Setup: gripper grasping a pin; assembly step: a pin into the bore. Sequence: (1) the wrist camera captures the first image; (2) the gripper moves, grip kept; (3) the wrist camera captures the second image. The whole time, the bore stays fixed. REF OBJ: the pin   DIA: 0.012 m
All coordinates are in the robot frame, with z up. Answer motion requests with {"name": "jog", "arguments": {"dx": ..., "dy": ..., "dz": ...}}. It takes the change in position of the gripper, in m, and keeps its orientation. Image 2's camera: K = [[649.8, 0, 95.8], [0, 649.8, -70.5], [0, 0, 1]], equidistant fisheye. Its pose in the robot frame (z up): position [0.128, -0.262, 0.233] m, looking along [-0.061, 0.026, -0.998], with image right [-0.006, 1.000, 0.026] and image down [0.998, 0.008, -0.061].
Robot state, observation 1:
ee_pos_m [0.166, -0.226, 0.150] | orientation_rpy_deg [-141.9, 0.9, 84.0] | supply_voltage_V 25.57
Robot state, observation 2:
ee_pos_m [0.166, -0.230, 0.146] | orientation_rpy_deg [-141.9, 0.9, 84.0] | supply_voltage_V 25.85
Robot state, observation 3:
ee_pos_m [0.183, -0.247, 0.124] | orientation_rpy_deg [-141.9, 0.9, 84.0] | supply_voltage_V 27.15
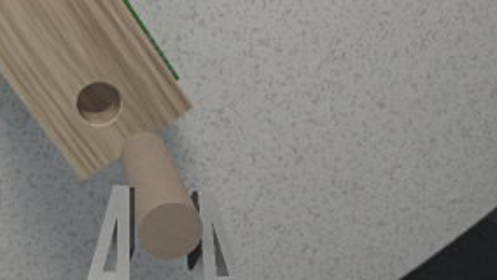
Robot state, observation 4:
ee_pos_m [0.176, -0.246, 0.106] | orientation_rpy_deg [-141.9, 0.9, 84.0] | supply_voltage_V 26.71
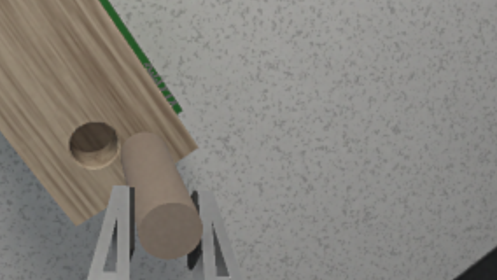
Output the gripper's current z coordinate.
0.106 m
